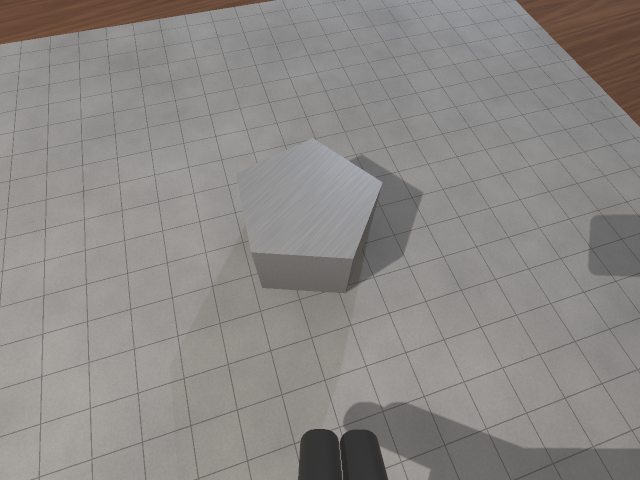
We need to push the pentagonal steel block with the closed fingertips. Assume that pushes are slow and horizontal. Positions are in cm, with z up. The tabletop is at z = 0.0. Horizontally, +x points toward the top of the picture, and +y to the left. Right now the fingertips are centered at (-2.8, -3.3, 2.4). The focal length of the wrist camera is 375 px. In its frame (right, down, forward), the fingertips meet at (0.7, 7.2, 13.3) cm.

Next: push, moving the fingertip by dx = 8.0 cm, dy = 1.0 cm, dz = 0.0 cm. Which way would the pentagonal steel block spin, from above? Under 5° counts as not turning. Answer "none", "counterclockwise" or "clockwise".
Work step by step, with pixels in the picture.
The push goes from (339, 442) to (313, 243).
In the picture, it goes mostly up.
The center of mass is at (307, 221). Projected to the push's height, it's at (307, 216).
The push's line passes through the center of mass.
Pushing up, through the center of mass, slides it with almost no turn.
Answer: none

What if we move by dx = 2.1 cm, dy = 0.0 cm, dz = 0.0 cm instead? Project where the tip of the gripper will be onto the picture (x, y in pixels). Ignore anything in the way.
(337, 380)

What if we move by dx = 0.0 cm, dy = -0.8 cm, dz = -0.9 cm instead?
(359, 442)
